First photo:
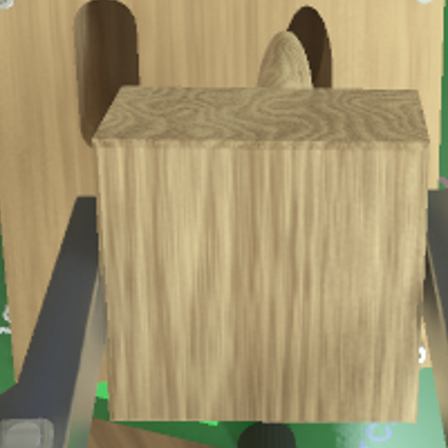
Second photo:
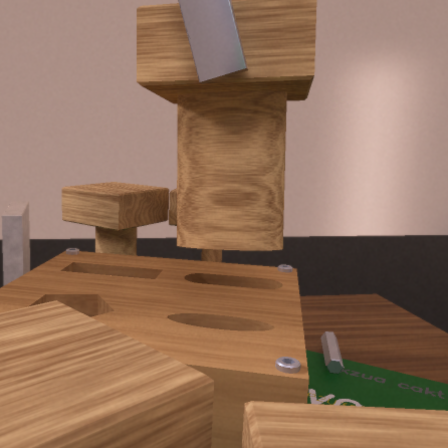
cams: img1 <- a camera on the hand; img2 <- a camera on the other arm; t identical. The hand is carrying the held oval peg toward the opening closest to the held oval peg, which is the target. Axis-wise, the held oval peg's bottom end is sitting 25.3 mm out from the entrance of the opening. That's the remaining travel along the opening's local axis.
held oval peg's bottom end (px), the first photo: (284,104)
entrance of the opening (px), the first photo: (307,73)
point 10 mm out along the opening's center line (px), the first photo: (308,86)
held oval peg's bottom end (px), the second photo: (228,247)
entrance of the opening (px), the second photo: (219,321)
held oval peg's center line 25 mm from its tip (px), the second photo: (229,175)
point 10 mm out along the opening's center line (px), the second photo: (221,294)
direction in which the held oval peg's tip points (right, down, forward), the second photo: [0.00, 0.99, 0.10]
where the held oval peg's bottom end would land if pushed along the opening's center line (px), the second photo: (225,316)
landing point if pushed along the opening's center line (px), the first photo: (282,70)

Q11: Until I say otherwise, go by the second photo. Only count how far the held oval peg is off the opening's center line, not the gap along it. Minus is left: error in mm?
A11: 1.8 mm

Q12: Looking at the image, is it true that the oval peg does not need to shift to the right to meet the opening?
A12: Yes

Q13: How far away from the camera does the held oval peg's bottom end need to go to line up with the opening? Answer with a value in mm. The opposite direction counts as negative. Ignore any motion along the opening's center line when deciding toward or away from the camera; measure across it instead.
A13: -6.2

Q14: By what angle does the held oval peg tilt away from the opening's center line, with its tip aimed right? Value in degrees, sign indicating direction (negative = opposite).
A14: 2

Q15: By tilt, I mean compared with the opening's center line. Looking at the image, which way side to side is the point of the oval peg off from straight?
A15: Right

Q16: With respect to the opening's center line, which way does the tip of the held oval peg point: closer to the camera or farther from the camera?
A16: closer

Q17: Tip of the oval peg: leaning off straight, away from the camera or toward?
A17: Toward

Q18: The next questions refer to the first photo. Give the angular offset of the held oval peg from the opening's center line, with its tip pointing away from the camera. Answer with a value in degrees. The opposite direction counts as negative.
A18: -2

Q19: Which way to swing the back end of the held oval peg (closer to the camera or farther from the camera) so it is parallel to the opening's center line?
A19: closer

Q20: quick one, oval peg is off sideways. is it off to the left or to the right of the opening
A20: to the left
